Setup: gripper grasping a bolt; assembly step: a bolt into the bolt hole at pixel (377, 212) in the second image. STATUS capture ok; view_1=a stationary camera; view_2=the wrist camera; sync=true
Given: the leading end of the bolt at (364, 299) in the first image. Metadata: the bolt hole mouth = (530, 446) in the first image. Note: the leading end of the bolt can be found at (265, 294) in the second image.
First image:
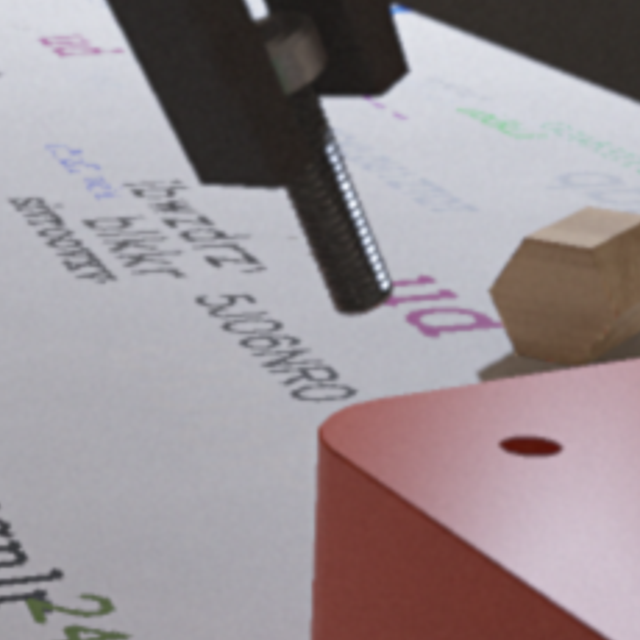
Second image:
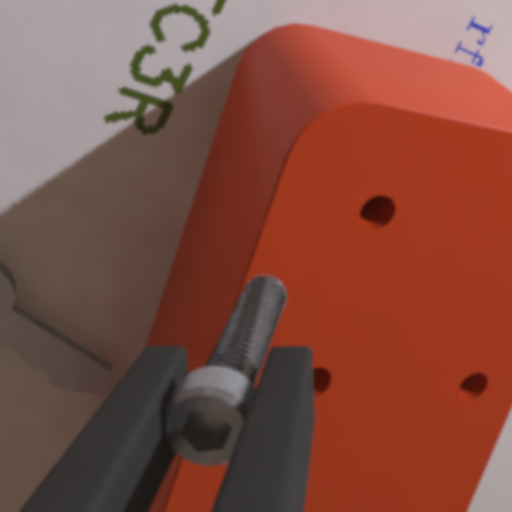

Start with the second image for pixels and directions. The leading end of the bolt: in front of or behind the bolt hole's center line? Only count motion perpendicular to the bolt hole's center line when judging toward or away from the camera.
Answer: In front
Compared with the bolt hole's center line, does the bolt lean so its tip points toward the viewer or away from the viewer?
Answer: Away
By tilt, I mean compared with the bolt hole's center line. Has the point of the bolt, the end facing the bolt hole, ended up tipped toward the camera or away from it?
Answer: Away from it
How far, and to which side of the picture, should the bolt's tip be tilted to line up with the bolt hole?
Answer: 19° to the left
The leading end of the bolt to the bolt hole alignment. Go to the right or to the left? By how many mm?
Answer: Right, 19.9 mm
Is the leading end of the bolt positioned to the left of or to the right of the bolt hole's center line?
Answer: Left
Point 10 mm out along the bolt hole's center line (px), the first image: (538, 350)
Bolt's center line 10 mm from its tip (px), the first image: (327, 206)
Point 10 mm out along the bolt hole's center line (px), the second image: (398, 243)
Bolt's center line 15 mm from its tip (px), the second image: (236, 360)
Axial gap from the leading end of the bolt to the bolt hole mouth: 19.3 mm
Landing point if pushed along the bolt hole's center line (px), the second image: (239, 221)
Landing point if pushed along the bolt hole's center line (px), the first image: (355, 496)
